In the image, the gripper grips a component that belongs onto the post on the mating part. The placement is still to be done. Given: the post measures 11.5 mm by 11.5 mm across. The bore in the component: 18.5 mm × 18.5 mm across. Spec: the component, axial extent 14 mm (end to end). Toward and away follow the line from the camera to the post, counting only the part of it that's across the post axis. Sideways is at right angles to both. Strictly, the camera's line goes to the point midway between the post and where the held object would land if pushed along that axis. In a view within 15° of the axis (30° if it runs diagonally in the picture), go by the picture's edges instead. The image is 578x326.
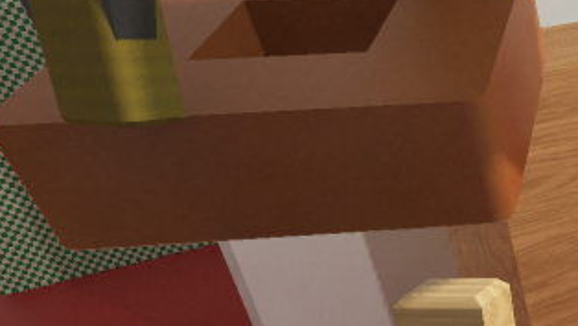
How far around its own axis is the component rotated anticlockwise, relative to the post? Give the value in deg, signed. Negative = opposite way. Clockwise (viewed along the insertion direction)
8
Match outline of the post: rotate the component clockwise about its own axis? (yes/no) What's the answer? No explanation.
Yes
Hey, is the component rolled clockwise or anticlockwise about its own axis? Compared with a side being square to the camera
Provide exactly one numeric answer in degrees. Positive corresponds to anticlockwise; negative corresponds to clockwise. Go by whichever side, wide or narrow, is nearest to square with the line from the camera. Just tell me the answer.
-21
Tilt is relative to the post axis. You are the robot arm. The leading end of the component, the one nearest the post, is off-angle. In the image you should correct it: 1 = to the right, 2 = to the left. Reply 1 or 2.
2
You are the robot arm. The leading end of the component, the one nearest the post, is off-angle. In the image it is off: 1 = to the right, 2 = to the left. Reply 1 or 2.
1
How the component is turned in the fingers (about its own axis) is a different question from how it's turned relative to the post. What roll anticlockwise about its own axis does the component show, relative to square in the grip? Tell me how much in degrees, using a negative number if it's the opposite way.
18
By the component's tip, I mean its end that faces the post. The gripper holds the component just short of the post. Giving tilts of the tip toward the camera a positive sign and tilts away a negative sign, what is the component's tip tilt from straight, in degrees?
-18°
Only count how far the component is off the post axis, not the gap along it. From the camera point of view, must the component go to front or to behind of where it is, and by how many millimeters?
To front, 4.9 mm
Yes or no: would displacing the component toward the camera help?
Yes
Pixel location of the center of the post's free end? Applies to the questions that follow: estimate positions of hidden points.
[451, 287]
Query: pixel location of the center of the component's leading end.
[343, 138]
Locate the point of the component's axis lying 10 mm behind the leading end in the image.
[314, 58]
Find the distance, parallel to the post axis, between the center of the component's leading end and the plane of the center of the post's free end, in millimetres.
19.0 mm
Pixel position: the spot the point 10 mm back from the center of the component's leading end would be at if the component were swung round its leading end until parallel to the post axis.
[326, 52]
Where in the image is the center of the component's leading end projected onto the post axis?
[427, 139]
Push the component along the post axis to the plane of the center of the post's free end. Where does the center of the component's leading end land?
[372, 286]
